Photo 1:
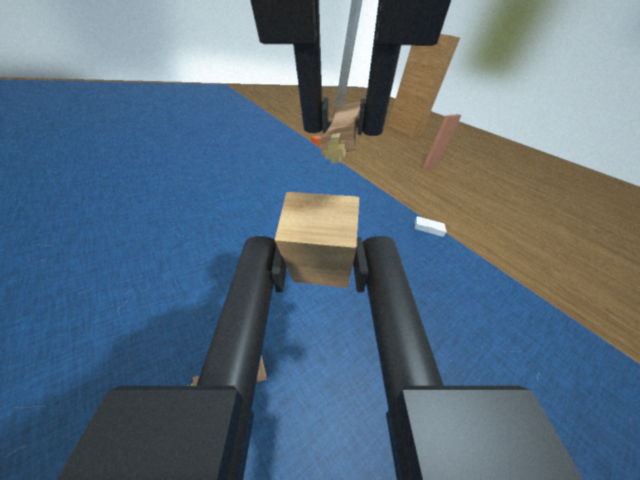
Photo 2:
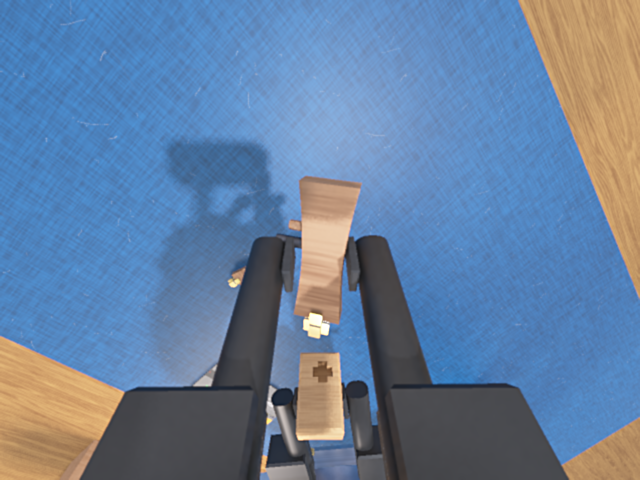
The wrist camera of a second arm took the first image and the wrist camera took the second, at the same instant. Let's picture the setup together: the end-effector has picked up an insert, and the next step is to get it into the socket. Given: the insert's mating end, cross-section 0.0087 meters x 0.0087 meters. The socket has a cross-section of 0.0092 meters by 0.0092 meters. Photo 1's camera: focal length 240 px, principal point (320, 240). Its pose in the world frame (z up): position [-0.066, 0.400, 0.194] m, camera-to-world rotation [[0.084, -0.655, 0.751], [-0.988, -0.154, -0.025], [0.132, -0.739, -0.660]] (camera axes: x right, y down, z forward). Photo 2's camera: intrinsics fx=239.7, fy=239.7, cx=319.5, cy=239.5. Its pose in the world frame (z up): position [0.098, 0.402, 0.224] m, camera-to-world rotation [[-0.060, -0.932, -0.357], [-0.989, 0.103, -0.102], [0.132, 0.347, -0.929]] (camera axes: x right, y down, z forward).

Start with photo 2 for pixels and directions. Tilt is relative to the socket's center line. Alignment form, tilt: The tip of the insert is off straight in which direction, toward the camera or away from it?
The tip is off straight by 14.7° toward the camera.
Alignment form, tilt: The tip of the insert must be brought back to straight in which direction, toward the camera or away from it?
The tip must be brought back 14.7° away from the camera.
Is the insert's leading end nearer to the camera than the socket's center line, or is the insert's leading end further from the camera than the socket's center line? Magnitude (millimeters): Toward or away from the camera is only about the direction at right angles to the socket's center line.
0.6 mm further
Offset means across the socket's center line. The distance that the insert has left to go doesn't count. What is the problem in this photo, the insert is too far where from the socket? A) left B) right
A
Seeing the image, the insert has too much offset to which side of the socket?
The left
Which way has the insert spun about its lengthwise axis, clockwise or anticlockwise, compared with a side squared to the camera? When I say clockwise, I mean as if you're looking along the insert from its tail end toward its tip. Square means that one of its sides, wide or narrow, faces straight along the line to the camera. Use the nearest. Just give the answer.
Clockwise
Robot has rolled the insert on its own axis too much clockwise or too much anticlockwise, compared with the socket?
clockwise
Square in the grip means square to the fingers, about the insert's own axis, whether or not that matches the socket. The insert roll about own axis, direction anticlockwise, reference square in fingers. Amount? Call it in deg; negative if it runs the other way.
-13.2
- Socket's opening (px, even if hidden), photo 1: (328, 233)
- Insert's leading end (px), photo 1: (333, 154)
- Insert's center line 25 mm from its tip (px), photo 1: (342, 130)
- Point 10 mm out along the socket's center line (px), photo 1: (331, 210)
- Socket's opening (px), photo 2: (322, 371)
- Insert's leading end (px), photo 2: (316, 328)
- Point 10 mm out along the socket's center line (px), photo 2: (322, 362)
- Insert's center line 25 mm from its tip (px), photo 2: (322, 271)
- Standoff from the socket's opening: 39.8 mm
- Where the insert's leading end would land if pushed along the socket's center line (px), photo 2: (318, 370)
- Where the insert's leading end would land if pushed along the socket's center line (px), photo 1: (322, 233)
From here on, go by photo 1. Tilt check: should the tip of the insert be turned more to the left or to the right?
right
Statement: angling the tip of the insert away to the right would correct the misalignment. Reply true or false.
true
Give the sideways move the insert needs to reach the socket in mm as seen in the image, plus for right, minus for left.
+2.0 mm
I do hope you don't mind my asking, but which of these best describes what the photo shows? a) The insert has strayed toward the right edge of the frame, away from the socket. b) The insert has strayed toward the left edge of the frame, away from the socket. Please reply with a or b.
b
